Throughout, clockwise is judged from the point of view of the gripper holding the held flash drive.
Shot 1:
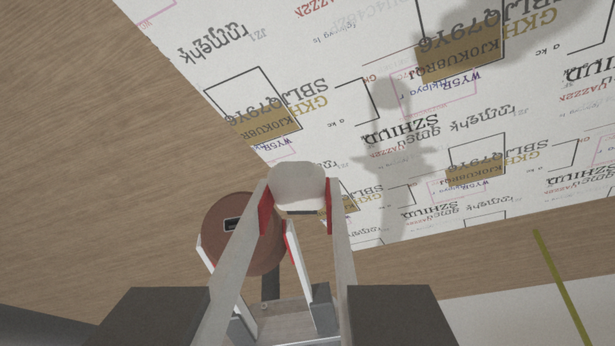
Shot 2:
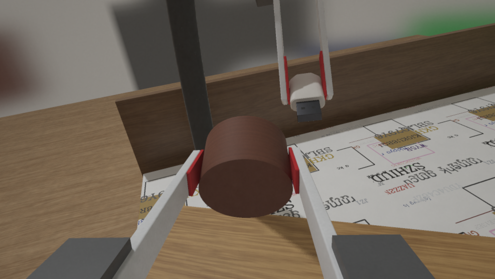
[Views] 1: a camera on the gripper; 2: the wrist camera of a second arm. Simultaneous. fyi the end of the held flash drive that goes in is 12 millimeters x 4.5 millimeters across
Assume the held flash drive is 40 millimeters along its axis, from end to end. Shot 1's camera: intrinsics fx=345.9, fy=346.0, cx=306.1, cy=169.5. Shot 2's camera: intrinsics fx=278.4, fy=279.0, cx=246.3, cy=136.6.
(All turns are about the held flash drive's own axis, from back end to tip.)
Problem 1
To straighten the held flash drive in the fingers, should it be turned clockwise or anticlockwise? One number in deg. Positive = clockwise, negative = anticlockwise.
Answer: 0.0
